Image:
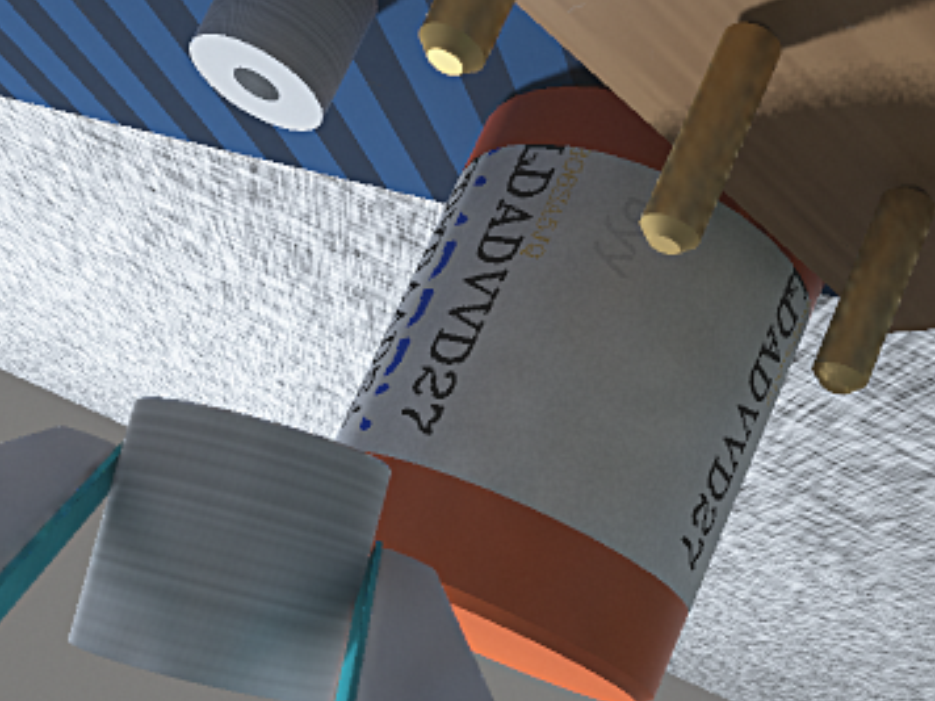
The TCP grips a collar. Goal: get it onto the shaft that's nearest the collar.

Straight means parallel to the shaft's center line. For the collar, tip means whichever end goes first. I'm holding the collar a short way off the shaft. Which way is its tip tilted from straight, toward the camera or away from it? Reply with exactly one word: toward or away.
toward
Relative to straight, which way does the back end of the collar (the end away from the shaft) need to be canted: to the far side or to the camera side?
Camera side
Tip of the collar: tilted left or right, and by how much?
Left by 10.7°
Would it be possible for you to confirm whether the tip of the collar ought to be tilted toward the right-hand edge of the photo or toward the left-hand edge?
It ought to be tilted toward the right-hand edge.
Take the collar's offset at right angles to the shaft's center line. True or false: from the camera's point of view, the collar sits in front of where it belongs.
True
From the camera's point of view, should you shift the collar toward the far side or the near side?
The far side
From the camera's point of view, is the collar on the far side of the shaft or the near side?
The near side
